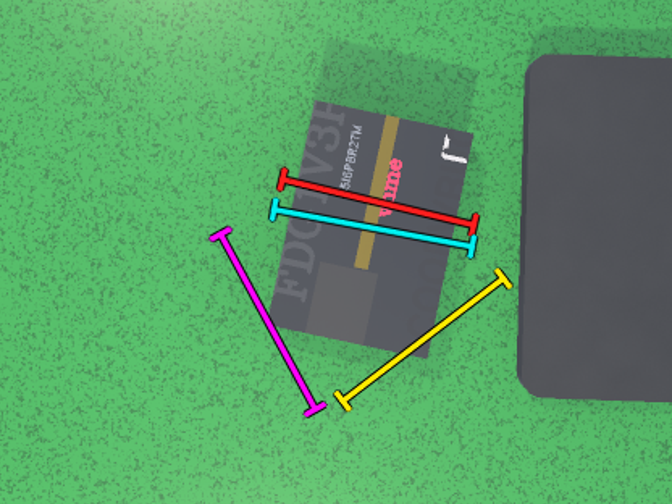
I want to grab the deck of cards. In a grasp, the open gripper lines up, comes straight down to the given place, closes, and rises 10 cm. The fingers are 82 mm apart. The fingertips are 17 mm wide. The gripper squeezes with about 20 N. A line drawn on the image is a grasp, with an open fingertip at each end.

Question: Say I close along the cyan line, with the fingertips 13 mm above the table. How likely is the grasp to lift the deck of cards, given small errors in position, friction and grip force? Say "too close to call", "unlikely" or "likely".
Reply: likely
